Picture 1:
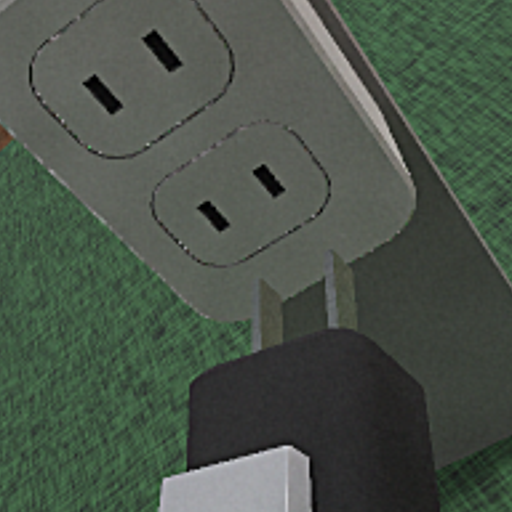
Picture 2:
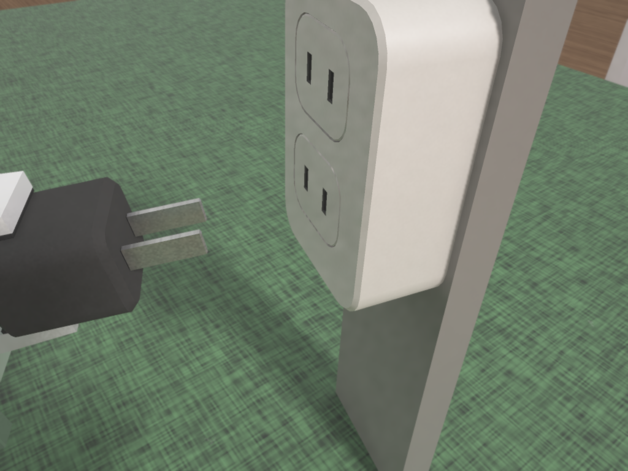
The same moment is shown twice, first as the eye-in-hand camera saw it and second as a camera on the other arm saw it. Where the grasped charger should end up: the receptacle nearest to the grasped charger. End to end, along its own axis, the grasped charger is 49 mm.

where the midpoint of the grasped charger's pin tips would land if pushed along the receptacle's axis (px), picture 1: x=274, y=160
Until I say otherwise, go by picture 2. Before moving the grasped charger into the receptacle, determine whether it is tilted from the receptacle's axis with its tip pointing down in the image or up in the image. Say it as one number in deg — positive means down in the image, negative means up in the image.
0
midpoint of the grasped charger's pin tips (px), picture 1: x=301, y=273
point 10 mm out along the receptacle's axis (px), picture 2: x=281, y=196
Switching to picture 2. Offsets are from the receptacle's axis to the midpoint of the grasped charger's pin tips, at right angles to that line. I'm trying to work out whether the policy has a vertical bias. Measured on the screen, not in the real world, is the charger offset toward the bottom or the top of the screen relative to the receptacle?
Bottom
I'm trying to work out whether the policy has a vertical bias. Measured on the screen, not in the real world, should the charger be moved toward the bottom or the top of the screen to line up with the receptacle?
Top
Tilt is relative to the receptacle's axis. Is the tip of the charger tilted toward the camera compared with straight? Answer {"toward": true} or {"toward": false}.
{"toward": true}
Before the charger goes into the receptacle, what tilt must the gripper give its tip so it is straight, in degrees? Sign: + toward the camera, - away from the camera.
-17°
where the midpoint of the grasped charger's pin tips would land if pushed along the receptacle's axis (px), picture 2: x=329, y=198
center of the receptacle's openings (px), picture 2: x=314, y=189
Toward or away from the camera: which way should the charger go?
Away from the camera
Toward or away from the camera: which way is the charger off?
Toward the camera
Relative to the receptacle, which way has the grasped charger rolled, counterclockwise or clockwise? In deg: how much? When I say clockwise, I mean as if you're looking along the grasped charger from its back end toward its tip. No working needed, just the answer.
0°
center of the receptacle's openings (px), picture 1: x=241, y=199
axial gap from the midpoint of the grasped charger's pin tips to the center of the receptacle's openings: 33.1 mm
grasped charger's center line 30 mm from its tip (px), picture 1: x=310, y=454
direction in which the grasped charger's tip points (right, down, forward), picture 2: [0.98, -0.21, 0.04]
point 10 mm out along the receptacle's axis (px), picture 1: x=246, y=230
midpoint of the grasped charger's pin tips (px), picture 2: x=204, y=224
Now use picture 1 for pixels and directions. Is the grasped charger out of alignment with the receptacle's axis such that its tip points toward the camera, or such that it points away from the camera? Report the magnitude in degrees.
toward, 15°
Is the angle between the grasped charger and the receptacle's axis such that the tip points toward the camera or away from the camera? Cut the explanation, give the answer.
toward
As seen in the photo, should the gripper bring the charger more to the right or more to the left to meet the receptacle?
It should bring it more to the left.
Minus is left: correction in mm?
-7.4 mm
